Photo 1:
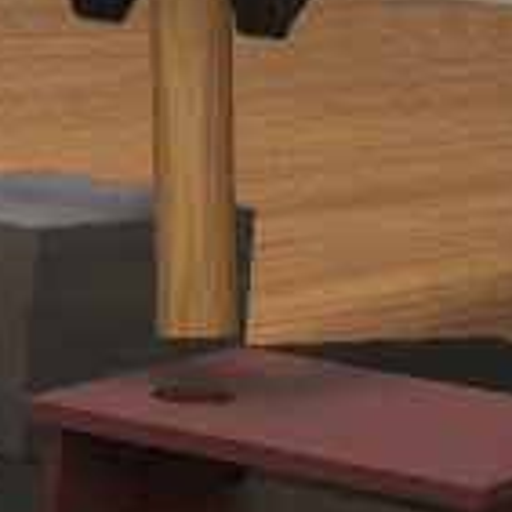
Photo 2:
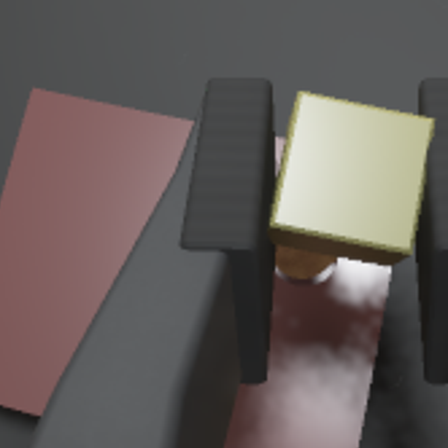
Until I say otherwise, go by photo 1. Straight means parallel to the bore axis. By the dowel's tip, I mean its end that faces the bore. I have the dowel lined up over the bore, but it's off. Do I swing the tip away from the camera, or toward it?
Away from the camera.
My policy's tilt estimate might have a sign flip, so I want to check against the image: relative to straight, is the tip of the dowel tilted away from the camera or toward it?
The tip is tilted toward the camera.
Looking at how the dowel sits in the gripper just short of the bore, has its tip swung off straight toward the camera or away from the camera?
Its tip has swung 5° toward the camera.
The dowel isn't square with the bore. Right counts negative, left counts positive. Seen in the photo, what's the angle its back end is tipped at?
5°
